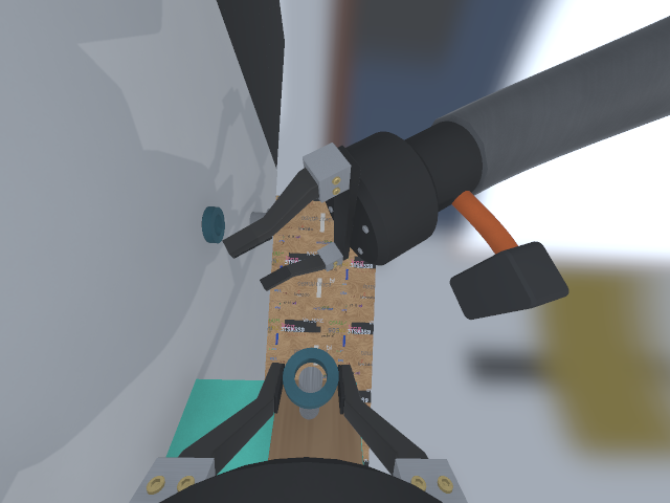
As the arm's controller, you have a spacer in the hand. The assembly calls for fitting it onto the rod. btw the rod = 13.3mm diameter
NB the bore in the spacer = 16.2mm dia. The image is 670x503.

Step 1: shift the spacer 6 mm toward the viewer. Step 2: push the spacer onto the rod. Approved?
Not yet. That move goes the wrong way. Tilt the spacer's tail end 9° away from the viewer, pivoting on its leading end. Move the spacer 6 mm away from the viewer. Then slide it straight on.

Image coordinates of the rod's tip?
(310, 378)

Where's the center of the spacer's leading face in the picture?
(310, 378)

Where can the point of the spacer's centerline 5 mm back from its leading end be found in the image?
(311, 375)

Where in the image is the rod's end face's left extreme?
(298, 377)

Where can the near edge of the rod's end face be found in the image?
(310, 390)

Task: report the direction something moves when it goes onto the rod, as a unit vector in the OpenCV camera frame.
[-0.08, 0.75, 0.65]

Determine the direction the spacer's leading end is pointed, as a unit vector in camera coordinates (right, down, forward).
[-0.08, 0.64, 0.77]

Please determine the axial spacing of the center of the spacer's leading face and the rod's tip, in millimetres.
11

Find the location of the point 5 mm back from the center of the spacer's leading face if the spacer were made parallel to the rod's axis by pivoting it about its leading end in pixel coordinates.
(311, 374)

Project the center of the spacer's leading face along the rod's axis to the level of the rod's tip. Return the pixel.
(310, 388)

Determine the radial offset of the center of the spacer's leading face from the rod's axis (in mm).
6

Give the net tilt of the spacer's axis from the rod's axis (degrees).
9
